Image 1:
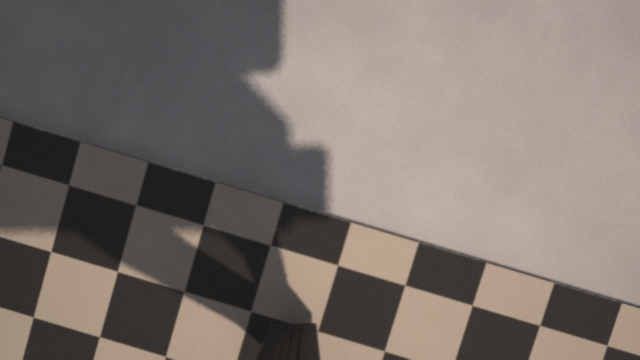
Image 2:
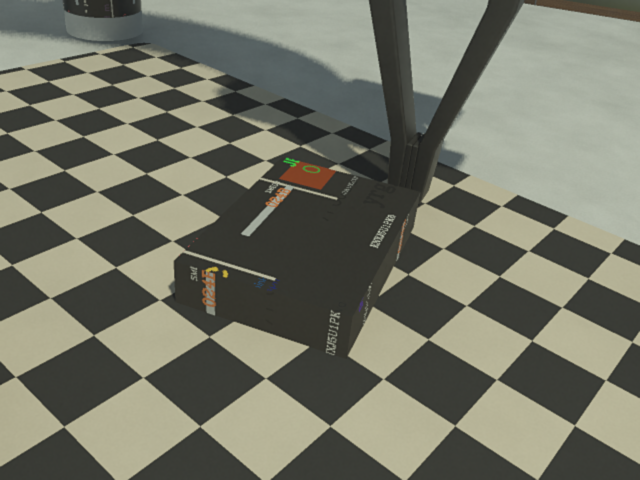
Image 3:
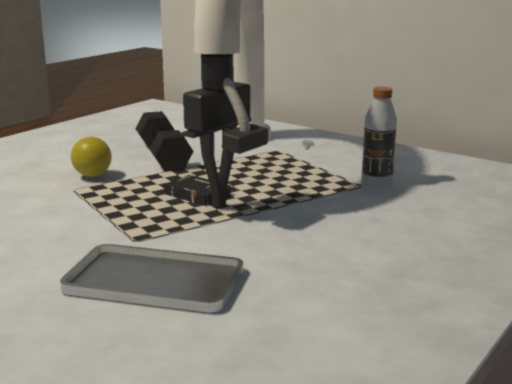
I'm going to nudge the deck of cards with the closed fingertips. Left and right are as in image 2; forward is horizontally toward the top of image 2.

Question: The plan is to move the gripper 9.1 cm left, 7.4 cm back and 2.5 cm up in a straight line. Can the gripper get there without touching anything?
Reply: No
